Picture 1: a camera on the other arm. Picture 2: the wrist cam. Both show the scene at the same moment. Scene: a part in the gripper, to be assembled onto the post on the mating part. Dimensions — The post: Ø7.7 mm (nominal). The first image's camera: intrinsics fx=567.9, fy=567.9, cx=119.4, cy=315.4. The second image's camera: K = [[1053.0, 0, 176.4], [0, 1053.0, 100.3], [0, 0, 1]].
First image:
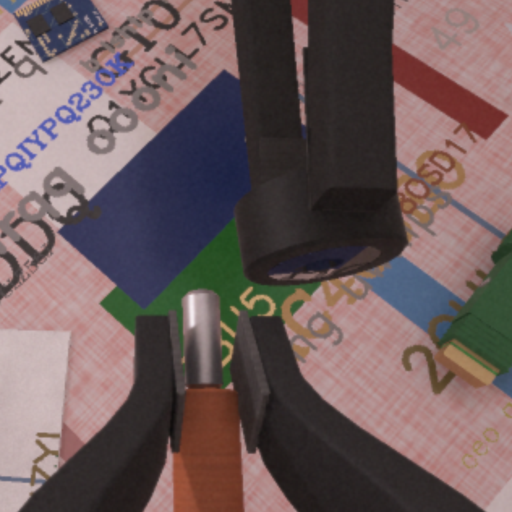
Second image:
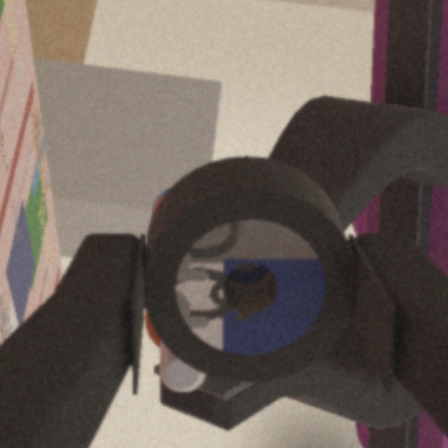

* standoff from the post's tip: 3.1 mm
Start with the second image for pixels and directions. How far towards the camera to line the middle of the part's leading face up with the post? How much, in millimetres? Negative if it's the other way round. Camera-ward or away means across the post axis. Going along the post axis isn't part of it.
-21.8
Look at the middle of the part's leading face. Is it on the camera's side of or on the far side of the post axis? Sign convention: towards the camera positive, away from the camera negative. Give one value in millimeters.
21.8
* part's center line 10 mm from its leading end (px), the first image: (314, 217)
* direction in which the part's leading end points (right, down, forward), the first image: [0.11, 0.97, -0.21]
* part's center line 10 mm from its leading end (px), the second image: (248, 275)
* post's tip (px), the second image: (182, 373)
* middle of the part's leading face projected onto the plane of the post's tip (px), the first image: (324, 279)
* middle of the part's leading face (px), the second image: (244, 246)
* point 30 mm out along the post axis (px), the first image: (195, 162)
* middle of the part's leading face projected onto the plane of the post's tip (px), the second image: (243, 240)
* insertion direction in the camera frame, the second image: [0.00, -0.20, 0.98]
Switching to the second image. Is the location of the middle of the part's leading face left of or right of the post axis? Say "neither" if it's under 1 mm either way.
right
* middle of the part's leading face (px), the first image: (323, 264)
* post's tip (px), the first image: (200, 292)
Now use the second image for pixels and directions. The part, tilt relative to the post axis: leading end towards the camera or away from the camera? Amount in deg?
6° towards
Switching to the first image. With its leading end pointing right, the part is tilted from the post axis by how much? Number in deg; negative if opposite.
6
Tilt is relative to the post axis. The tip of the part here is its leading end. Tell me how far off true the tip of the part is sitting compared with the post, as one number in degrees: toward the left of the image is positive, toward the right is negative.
-6°
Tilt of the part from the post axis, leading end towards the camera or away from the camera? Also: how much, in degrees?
2° away
